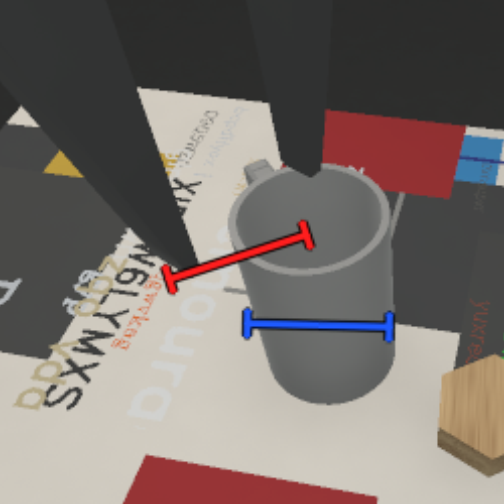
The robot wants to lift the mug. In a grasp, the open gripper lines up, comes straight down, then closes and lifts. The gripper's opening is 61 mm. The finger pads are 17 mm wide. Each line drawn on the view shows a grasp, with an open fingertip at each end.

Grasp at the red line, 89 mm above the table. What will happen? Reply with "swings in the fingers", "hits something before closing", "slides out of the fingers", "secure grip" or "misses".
secure grip
